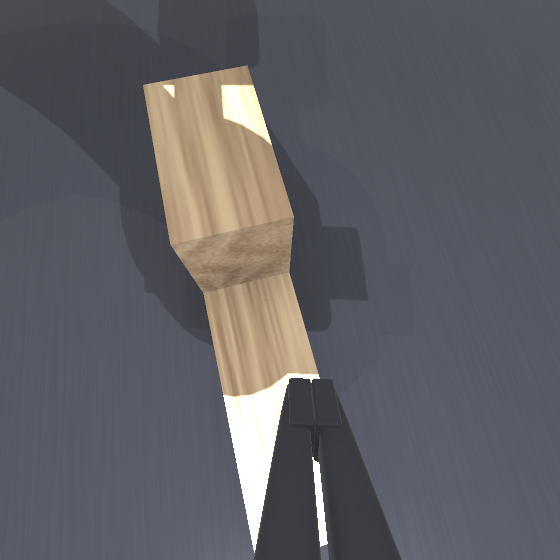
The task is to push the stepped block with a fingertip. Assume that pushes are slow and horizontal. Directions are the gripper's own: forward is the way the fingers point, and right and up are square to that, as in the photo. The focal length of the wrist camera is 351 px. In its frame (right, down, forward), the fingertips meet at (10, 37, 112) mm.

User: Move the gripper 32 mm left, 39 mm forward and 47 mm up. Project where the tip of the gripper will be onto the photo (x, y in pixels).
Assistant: (227, 222)

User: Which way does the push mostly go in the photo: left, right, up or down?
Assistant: up

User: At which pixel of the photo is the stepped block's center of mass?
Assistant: (240, 258)

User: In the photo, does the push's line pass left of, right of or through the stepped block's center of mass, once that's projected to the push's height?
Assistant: Through it

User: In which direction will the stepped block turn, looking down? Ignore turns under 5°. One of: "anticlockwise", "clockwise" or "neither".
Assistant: neither

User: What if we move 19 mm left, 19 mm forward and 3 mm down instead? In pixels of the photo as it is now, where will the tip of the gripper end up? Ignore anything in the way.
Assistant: (254, 368)
